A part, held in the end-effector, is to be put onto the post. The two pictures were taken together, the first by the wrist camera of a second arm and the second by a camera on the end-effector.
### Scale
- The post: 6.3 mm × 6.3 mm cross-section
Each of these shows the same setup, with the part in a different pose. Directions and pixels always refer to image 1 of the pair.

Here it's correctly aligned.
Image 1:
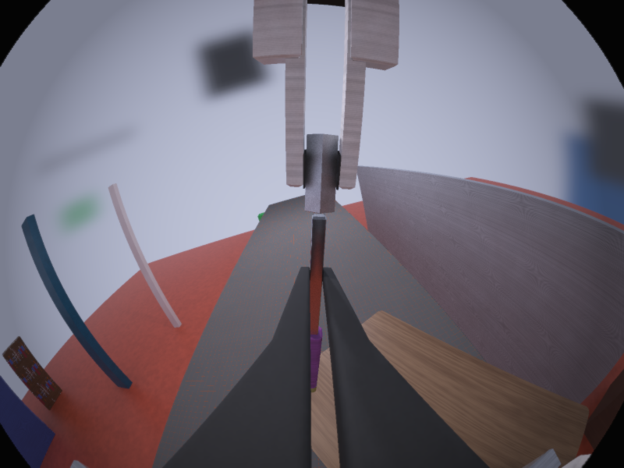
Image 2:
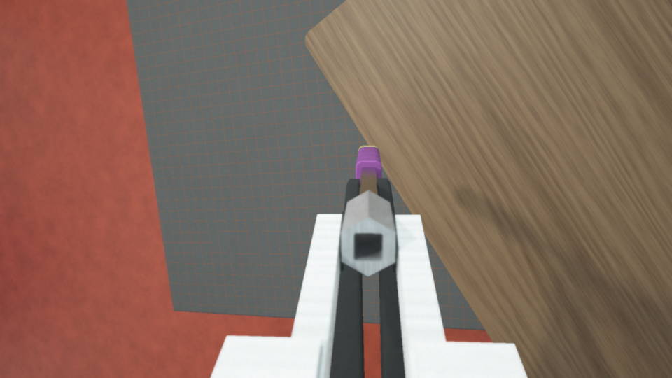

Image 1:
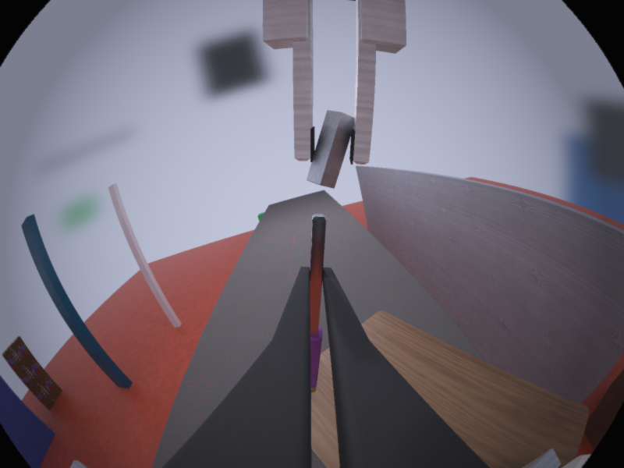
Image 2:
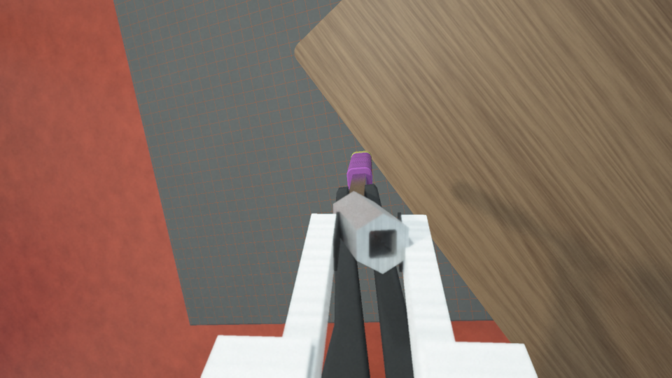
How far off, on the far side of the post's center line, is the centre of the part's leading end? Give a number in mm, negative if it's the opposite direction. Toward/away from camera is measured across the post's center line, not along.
4
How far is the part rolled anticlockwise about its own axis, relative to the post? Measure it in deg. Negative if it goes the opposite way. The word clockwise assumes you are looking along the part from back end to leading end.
-4.9
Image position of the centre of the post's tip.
x=319, y=215
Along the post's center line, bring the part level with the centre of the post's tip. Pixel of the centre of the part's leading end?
x=319, y=212
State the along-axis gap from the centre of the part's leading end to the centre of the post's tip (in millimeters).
14
